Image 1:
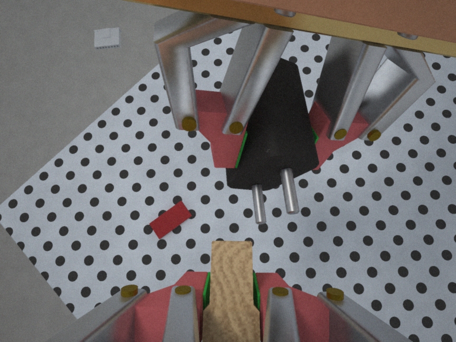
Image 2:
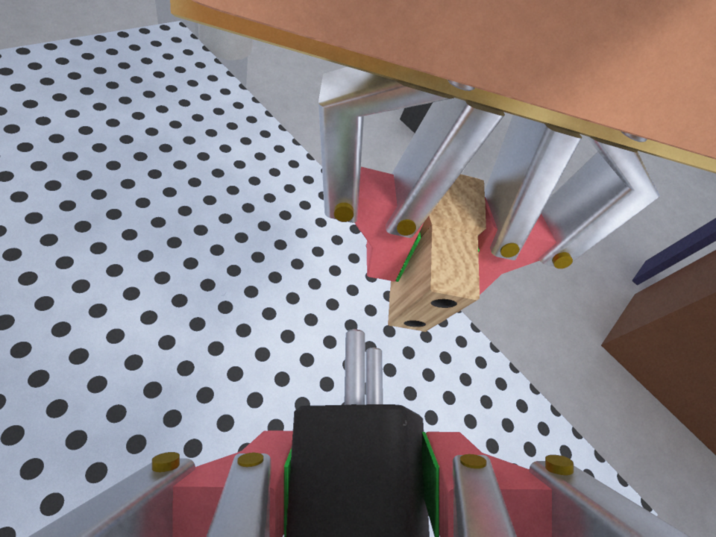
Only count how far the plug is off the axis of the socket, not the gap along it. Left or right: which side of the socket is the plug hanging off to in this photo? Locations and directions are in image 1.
right
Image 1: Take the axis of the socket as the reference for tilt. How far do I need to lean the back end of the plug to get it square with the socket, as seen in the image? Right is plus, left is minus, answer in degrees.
5°
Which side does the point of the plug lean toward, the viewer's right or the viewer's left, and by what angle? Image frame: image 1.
The viewer's right, 5°
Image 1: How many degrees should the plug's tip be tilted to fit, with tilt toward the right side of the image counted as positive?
-5°
